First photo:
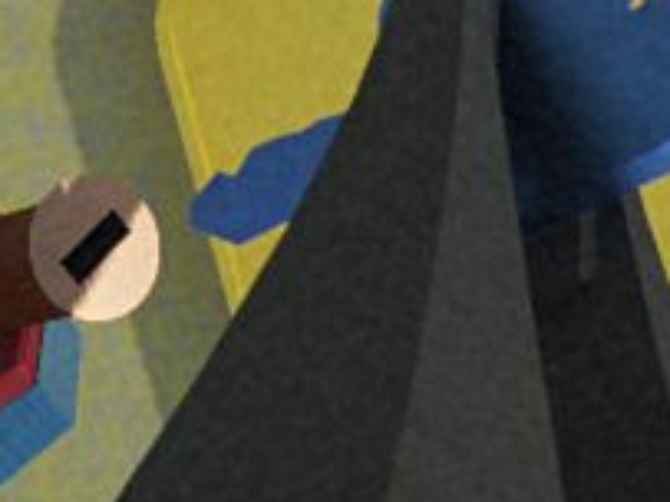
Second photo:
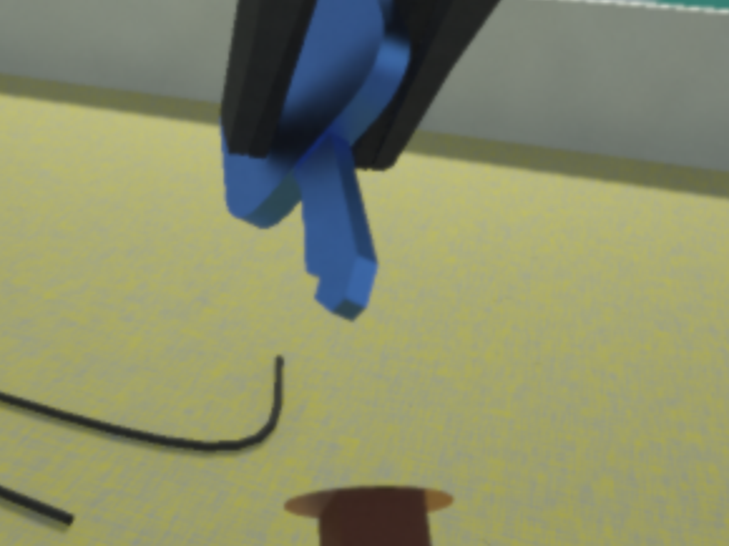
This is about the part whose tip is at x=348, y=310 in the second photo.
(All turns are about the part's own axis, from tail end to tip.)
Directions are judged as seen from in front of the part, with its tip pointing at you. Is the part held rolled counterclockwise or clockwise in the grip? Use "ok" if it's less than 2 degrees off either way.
clockwise

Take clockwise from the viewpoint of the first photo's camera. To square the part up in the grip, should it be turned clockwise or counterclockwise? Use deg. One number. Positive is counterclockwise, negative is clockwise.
-19

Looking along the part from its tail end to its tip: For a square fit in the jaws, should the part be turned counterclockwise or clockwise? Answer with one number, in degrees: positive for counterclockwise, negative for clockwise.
-19

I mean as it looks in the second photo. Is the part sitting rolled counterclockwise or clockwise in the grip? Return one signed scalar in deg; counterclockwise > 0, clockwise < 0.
-19
